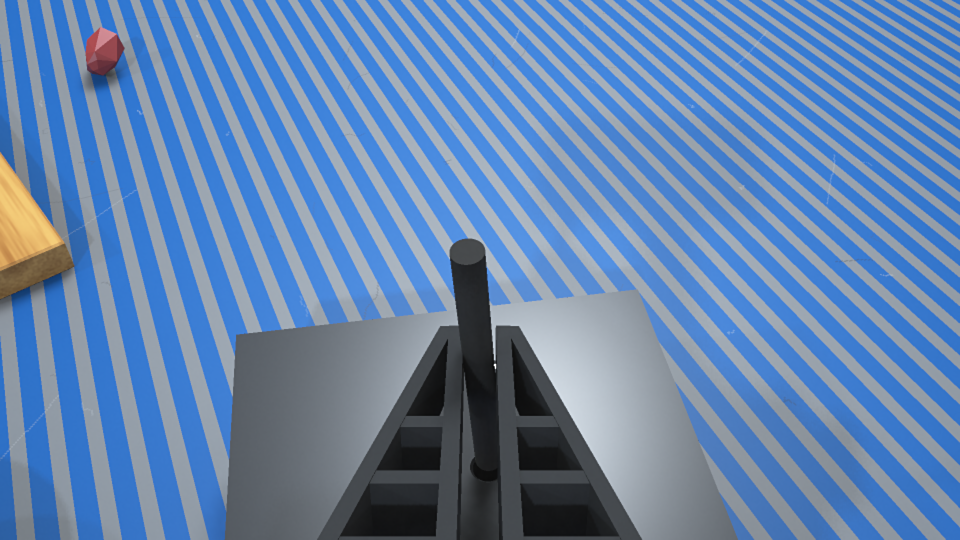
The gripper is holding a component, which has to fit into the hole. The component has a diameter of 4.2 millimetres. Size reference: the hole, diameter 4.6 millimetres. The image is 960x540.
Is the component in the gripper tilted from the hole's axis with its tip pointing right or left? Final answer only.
right
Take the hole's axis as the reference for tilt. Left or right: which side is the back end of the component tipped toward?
Left
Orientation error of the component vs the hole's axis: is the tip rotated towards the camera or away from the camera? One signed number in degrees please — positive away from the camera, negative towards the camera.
+4
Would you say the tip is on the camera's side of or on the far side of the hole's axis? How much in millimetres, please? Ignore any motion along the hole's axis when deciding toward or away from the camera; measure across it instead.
far side, 1.2 mm
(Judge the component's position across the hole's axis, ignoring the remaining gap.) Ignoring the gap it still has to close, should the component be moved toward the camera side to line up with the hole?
Yes
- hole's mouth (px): [487, 466]
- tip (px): [488, 458]
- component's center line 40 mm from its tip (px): [471, 289]
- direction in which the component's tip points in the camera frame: [0.06, 0.67, 0.74]
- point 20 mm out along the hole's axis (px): [488, 383]
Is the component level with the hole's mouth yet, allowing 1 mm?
yes
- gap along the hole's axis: 0.3 mm
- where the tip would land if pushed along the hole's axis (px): [488, 460]
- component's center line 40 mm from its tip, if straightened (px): [491, 270]
